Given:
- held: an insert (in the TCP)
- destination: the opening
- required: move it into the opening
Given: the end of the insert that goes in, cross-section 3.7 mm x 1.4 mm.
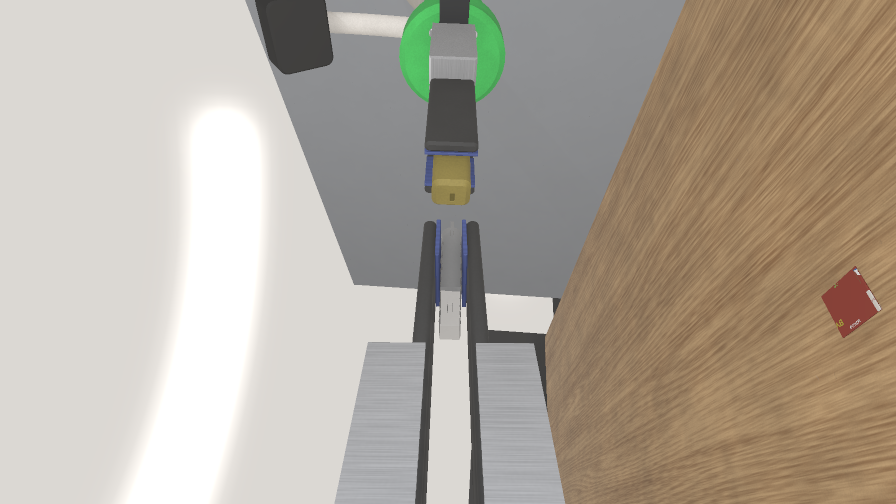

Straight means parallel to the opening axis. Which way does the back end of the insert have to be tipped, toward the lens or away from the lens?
Toward the lens
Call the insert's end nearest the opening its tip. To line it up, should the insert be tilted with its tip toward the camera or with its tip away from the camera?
Tilt it 3° with its tip away from the camera.
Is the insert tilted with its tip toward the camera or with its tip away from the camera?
It's tilted 3° with its tip toward the camera.
